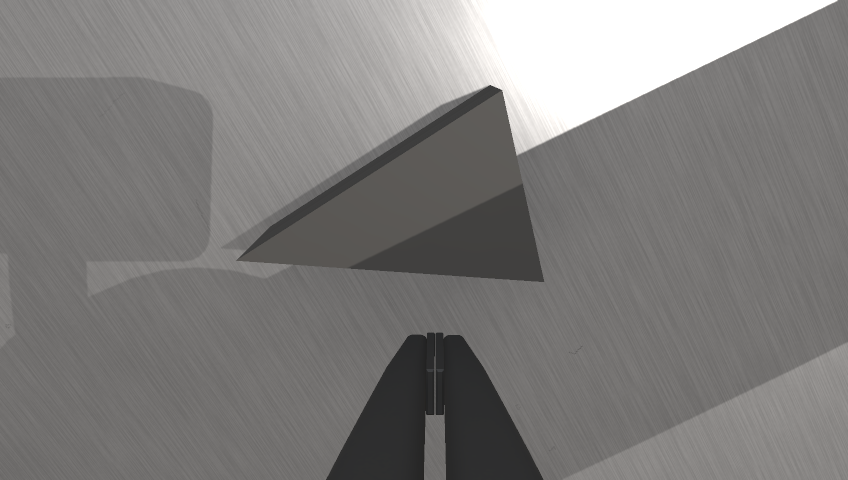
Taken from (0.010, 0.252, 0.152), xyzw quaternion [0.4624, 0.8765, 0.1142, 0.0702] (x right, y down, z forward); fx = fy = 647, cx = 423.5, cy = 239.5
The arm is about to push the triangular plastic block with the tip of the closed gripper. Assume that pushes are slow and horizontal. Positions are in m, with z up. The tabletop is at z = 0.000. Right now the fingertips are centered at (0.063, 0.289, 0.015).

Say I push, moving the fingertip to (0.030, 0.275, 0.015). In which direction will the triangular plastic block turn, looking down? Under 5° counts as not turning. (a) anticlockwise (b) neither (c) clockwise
a

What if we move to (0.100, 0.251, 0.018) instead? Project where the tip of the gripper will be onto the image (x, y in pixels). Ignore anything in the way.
(212, 392)

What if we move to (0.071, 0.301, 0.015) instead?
(461, 405)
